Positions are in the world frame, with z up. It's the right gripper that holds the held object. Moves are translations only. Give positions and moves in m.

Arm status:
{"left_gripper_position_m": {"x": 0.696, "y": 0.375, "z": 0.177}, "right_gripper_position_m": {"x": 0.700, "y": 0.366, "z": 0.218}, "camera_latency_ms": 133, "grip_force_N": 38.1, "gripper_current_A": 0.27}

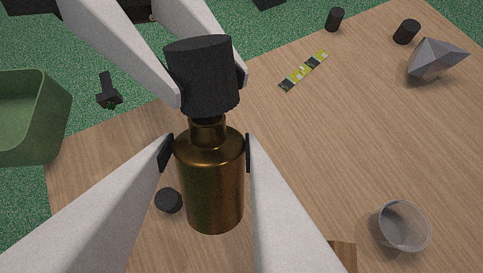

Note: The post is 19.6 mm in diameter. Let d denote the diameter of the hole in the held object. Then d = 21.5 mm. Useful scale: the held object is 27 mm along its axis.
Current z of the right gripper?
0.218 m
